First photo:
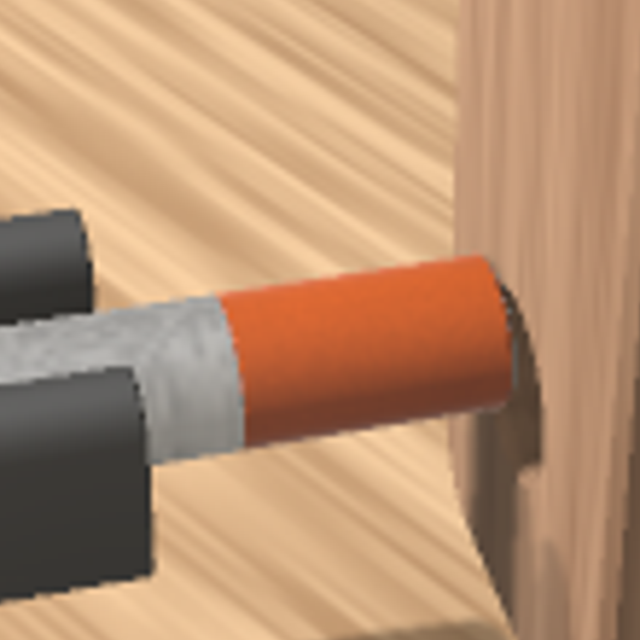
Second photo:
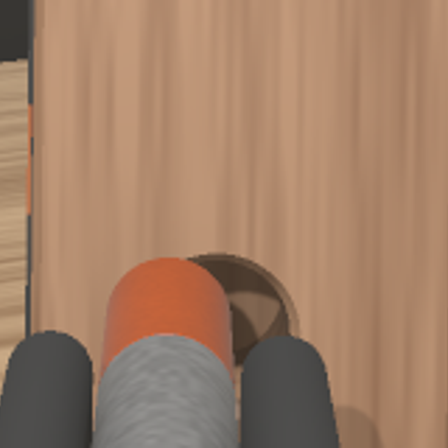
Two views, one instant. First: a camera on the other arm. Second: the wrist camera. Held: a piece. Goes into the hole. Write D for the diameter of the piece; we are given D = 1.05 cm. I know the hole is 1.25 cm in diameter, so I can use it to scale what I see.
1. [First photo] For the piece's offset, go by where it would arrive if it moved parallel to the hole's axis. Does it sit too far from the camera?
Yes.

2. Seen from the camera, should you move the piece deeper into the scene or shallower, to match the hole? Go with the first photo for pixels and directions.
Shallower

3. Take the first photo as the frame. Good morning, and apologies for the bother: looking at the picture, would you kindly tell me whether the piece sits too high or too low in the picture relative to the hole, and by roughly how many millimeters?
Too high, by 4 mm

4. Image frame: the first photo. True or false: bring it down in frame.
True

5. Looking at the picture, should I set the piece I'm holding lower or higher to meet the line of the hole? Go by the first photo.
lower
